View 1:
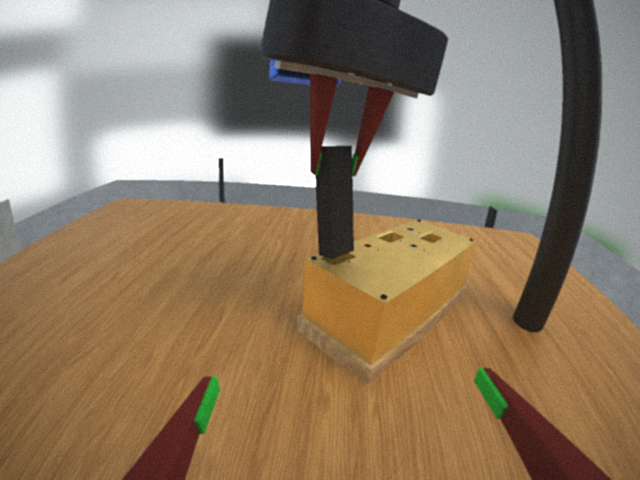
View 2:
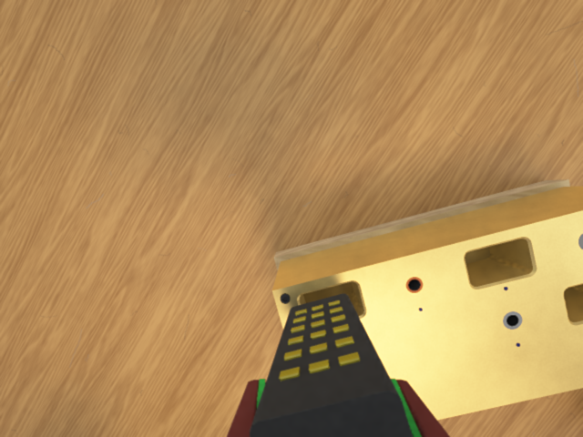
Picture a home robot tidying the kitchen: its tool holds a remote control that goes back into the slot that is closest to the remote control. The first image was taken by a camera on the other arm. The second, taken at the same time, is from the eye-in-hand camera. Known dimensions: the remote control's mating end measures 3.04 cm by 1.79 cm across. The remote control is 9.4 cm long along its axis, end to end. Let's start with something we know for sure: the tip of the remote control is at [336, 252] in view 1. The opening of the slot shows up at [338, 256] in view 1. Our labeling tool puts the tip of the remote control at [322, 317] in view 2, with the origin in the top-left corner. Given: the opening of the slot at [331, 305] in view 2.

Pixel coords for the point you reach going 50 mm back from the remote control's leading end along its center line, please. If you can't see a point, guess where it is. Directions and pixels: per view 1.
[334, 197]
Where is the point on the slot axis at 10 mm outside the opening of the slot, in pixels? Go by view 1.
[339, 246]
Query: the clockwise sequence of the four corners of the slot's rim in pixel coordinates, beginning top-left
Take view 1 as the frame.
[319, 257], [343, 249], [357, 255], [334, 265]
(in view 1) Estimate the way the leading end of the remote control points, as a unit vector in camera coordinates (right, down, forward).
[0.04, 0.95, 0.30]
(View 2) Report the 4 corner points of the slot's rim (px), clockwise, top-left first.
[297, 296], [356, 281], [365, 315], [307, 329]
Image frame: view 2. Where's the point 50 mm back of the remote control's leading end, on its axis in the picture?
[326, 358]
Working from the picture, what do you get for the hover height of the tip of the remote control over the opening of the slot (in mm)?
6.6 mm
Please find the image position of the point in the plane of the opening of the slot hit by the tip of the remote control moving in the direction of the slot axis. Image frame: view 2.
[321, 312]
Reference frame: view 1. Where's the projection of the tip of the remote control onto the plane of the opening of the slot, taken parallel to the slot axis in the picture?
[335, 259]
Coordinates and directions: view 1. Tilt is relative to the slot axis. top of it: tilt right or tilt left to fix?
right
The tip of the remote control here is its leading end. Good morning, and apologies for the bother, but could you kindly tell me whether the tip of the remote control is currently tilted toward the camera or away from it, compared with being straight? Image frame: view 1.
Toward
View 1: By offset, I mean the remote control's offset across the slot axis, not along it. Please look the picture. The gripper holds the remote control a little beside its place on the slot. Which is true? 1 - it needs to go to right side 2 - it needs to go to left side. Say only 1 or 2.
1
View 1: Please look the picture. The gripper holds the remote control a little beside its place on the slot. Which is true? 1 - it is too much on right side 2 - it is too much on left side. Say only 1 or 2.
2
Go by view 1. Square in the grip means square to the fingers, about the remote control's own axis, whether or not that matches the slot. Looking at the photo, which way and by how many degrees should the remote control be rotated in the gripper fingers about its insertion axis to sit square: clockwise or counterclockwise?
clockwise, 16°
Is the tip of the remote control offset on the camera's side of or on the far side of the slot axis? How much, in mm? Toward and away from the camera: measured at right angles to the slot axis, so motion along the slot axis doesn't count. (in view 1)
camera's side, 5.8 mm
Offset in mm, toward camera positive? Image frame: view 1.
5.8 mm
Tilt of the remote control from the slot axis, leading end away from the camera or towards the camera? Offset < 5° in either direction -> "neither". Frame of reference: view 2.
away
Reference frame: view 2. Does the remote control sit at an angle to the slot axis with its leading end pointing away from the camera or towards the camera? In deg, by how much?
away, 8°
